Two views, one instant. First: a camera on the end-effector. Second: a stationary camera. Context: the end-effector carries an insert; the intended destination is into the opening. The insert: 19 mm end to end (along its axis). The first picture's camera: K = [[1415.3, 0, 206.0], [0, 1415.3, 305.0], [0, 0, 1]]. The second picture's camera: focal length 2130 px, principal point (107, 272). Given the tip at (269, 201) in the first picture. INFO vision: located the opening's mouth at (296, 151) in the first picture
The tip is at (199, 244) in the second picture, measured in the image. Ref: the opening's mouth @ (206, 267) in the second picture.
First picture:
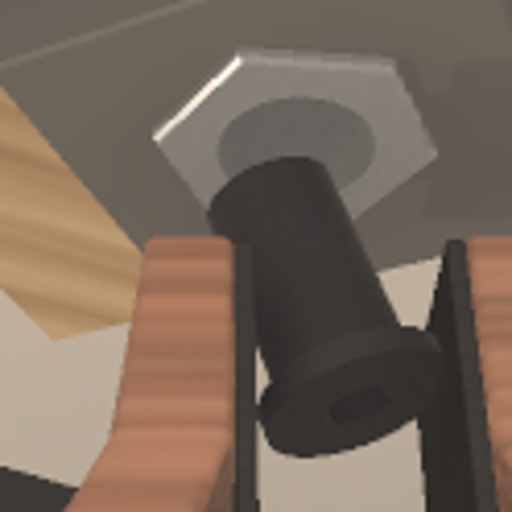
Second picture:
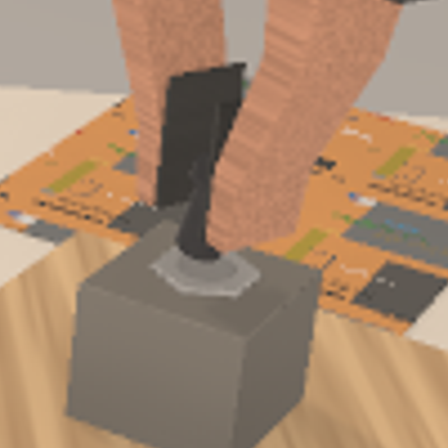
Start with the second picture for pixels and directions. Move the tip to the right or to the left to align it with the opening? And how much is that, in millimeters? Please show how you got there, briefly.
Tip at (199, 244), opening at (206, 267)
Gap along the axis ≈ 4.4 mm
Pushed straight in, it lands at (197, 263)
Its miss has a component of 9.9 px to the left
Scale that way ≈ 4.89 px/mm
Offset = 9.9 / 4.89 = 2.0 mm
So: Right, 2.0 mm
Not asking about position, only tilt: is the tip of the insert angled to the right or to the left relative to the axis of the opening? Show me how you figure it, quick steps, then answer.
Tip at (199, 244)
10 mm back along its center line: (213, 208)
If it were straight, that would be at (205, 200)
The difference has a component of 9.8 px to the right
At about 4.97 px/mm, that's 9.8 / 4.97 = 2.0 mm
Its rear end leans asin(2.0 / 10) = 12° that way, so its tip points to the left
So: Left
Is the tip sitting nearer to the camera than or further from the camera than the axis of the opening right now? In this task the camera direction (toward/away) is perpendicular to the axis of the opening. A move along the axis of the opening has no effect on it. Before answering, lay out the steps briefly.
The second picture: tip at (199, 244), opening at (206, 267)
The first picture: tip at (269, 201), opening at (296, 151)
Let g be the gap along the axis, d the offset away from the second picture's camera, and s the offset to the right in the second picture
s ≈ -2.0 mm
In the second picture it looks 4.5 mm out along the axis: 0.89 g + 0.45 d = 4.5
In the first picture it looks 3.8 mm out along the axis: 0.77 g - 0.47 d - 0.44 s = 3.8
Solving: g = 4.5 mm, d = 1.1 mm
So: Further
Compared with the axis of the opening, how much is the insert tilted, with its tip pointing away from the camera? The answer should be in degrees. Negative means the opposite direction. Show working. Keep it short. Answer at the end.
If it were straight, the insert would be seen about 64° from end-on
It's seen about 51° from end-on
Its rear end leans 64 - 51 = 13° nearer to the camera, so its tip points further from the camera
So: 13
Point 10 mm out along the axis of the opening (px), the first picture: (300, 253)
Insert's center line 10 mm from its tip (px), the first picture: (314, 303)
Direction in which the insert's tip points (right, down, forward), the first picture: [-0.31, -0.80, 0.52]
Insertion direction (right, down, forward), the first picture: [0.00, -0.83, 0.55]
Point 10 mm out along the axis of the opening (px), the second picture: (212, 223)
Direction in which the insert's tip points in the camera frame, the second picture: [-0.26, 0.71, 0.65]
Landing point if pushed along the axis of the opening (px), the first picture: (268, 156)
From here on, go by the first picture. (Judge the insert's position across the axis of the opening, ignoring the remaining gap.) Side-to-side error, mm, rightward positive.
-2.3 mm
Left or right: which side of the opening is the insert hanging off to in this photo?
left
